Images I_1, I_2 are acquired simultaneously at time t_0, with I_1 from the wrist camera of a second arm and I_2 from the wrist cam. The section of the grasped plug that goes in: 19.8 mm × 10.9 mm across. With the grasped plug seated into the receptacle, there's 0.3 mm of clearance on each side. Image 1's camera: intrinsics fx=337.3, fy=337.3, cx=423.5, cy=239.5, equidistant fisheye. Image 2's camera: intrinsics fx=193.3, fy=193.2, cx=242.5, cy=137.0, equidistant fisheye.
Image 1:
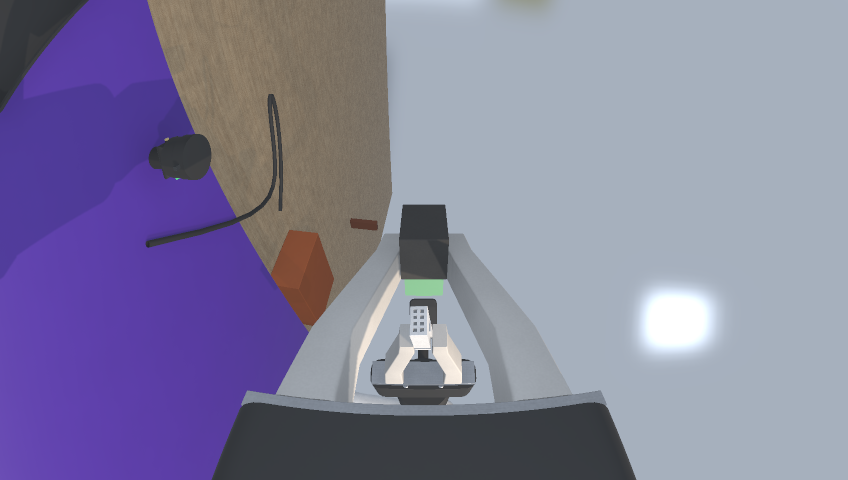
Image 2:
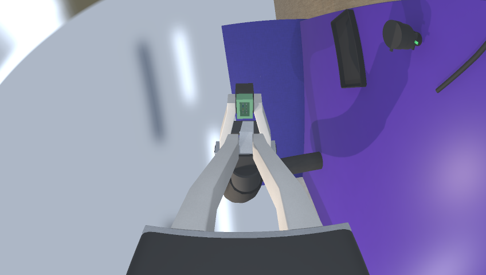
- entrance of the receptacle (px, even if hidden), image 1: (424, 277)
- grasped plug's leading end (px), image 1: (418, 320)
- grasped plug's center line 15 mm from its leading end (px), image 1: (420, 328)
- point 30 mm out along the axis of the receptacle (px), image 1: (424, 313)
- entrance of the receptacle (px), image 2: (244, 109)
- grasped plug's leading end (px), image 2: (248, 130)
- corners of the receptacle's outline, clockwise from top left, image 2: (239, 102), (249, 102), (249, 116), (240, 116)
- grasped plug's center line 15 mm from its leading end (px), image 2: (247, 136)
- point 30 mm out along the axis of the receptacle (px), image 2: (244, 126)
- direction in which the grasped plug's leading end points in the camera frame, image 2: [0.09, -0.43, 0.90]
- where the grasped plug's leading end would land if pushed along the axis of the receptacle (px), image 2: (247, 109)
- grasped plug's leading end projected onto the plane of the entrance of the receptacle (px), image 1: (417, 276)

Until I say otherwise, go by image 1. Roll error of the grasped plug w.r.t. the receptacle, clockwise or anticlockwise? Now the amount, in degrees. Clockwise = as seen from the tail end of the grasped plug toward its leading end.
1.0° anticlockwise

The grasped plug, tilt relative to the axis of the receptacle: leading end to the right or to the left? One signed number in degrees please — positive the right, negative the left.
-5.0

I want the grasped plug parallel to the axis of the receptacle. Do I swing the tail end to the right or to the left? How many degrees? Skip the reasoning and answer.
5.0° left

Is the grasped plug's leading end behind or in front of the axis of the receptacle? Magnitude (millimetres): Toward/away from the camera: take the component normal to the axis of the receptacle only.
0.4 mm behind

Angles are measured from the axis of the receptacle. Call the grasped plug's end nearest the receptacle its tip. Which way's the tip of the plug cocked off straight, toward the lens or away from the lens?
Toward

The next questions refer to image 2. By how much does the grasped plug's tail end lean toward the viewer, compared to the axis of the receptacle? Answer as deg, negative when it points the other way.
19.1
